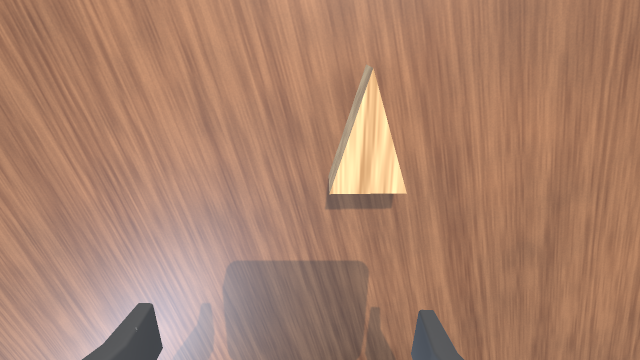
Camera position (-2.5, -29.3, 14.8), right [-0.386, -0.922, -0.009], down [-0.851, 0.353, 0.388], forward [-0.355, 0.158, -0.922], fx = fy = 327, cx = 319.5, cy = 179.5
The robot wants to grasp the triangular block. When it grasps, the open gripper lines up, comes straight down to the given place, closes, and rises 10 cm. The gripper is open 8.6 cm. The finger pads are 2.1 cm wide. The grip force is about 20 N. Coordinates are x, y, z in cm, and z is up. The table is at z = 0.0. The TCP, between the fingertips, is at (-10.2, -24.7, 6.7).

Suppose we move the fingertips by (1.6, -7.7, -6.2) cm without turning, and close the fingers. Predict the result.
A finger hits the triangular block on the way in.
